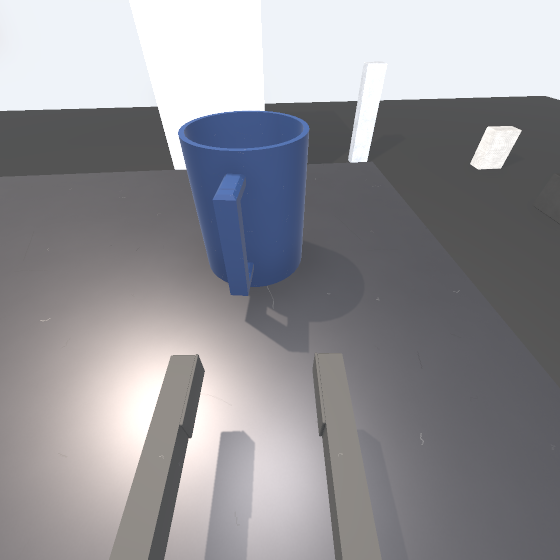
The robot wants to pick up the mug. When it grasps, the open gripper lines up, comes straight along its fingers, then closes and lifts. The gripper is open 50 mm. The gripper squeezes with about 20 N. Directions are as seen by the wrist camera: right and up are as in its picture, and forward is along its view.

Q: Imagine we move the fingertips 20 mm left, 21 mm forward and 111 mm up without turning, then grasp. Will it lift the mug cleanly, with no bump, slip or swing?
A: No.
